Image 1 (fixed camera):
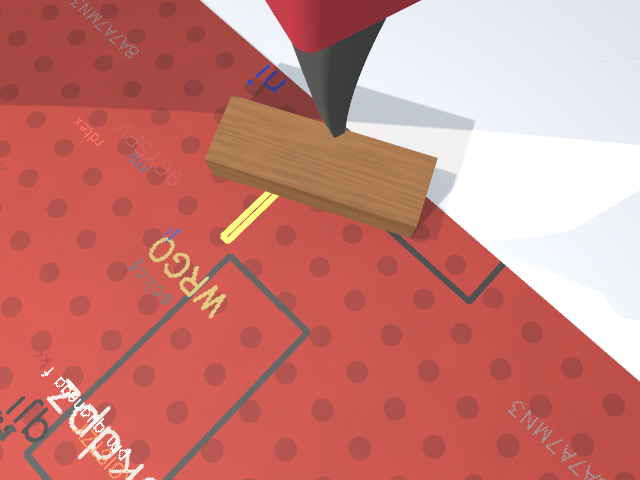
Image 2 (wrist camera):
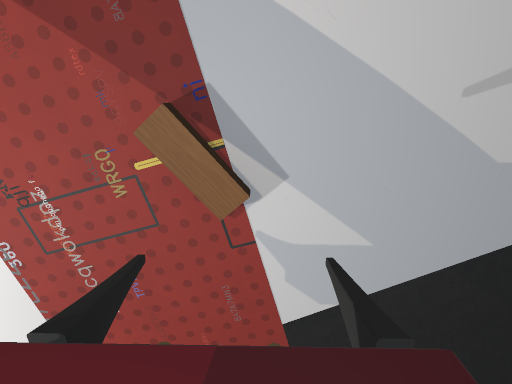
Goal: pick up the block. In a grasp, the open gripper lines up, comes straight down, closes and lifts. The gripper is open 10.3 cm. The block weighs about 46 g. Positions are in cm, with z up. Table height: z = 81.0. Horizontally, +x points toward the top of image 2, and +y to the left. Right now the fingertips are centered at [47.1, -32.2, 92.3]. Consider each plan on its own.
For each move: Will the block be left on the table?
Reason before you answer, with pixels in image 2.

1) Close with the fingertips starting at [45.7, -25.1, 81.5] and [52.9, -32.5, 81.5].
Open fingertips: [171, 206] and [246, 131]
Their height above the table: 0.5 cm
Way in: clear.
The fingers overlap it by 1.5 cm from their tips.
Width at the pads: 3.6 cm
Once gripped, the pads press on it head-on.
Weight: about 46 g
Center of mass: [196, 163], 1.1 cm horizontally from the middle of where it's gripped
The pads can hold that.
Answer: No.

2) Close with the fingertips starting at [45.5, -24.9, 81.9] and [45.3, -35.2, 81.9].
Open fingertips: [167, 210] and [275, 212]
Their height above the table: 0.9 cm
Way in: clear.
The fingers overlap it by 1.1 cm from their tips.
They only catch its edge, so the first finger pushes it aside.
Answer: Yes.

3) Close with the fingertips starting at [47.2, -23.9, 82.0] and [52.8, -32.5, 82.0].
Open fingertips: [154, 193] and [246, 133]
Their height above the table: 1.0 cm
Way in: clear.
The fingers overlap it by 1.0 cm from their tips.
Width at the pads: 3.7 cm
Once gripped, the pads press on it about 10° from head-on.
Weight: about 46 g
Center of mass: [196, 163], 0.2 cm horizontally from the middle of where it's gripped
The pads can hold that.
Answer: No.
